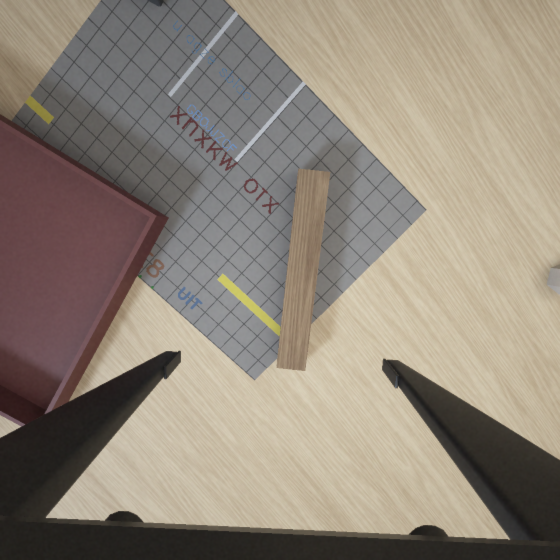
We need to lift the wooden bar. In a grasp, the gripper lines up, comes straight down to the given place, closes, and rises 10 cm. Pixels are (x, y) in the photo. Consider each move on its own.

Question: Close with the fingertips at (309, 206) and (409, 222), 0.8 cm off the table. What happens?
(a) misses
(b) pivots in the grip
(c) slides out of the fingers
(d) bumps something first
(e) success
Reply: d

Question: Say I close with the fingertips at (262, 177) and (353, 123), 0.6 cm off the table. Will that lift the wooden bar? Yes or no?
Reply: No

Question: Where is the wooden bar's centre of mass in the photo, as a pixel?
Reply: (301, 273)

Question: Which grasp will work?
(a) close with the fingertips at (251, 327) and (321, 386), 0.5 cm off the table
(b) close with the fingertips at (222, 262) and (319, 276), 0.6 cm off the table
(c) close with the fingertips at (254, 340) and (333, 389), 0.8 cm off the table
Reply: (b)

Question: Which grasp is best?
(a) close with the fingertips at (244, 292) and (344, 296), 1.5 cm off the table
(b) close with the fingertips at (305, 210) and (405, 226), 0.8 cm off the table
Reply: (a)

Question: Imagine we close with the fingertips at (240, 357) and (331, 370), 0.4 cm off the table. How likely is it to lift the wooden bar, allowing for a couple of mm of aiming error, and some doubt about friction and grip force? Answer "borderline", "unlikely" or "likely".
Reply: borderline
